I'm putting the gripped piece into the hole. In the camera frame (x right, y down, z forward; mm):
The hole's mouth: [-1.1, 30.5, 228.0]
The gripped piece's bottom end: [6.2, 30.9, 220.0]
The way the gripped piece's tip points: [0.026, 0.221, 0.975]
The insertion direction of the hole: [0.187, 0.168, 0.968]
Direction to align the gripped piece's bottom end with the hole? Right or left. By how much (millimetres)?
8.6 mm left
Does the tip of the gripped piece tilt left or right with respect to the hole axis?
Left
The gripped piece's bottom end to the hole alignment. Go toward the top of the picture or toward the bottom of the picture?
Up
